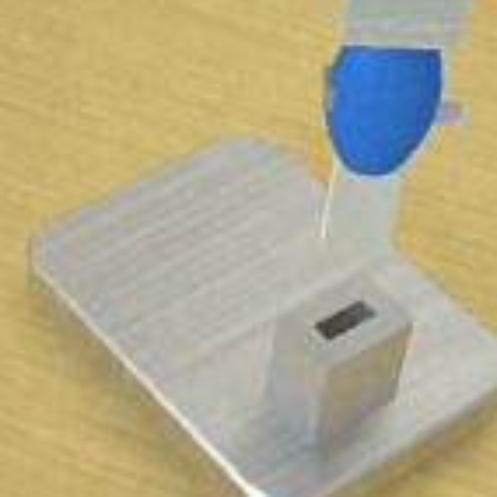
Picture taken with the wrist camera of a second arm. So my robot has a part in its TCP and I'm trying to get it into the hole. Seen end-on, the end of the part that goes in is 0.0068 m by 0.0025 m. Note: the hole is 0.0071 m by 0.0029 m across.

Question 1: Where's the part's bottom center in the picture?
(352, 250)
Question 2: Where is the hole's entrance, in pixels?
(345, 320)
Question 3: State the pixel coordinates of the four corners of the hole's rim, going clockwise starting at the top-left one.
(312, 325), (361, 298), (377, 314), (329, 341)
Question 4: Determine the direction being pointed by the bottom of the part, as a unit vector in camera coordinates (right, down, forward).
[0.01, 0.62, 0.79]
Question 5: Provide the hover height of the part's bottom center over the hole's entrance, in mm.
9.9
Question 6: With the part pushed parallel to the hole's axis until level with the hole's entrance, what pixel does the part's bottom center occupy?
(339, 312)
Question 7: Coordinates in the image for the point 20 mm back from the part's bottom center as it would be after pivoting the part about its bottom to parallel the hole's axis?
(381, 105)
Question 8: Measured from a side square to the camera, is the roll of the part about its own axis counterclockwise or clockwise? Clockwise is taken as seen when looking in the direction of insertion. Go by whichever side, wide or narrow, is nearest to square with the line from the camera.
Counterclockwise
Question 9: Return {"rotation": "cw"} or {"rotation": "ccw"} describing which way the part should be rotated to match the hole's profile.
{"rotation": "ccw"}
